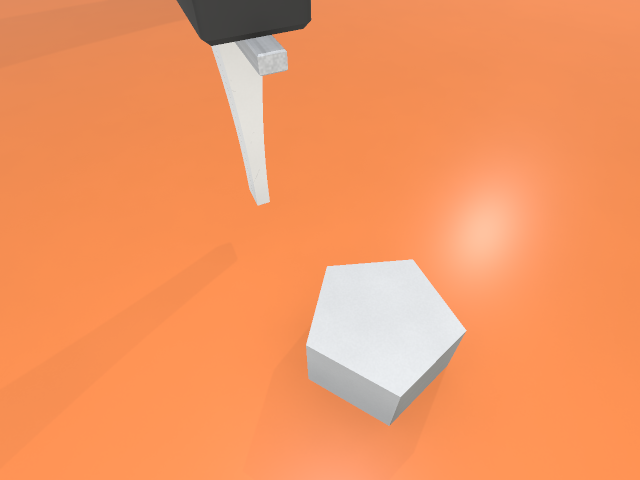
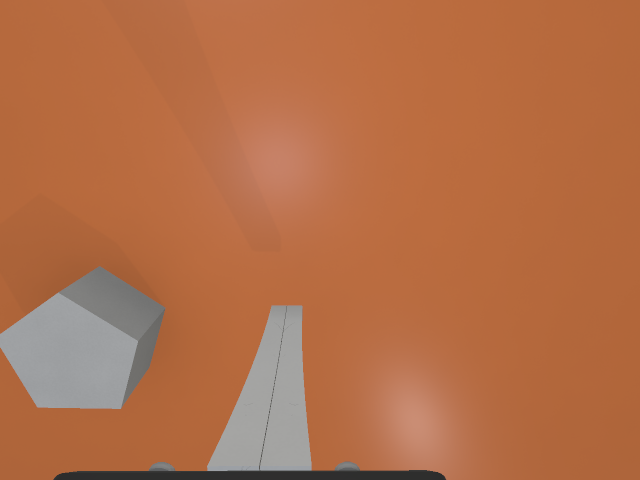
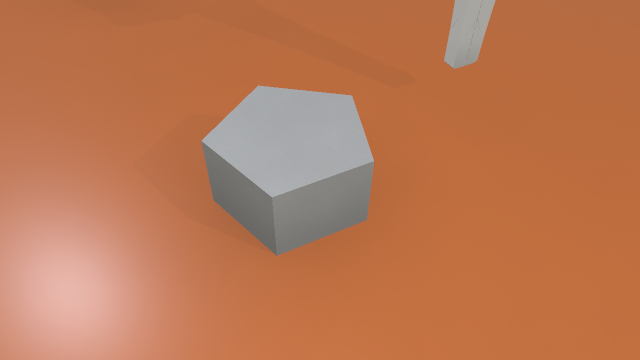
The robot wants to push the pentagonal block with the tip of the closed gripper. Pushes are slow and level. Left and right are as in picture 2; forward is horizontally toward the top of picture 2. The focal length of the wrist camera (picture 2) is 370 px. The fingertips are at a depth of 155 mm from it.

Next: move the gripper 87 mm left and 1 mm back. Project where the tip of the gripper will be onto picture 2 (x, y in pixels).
(77, 314)

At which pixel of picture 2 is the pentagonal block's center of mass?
(90, 340)

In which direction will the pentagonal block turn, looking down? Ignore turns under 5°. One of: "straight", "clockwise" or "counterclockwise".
counterclockwise

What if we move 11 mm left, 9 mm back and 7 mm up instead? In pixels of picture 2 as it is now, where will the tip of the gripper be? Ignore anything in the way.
(258, 338)

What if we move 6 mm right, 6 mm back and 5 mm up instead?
(301, 329)
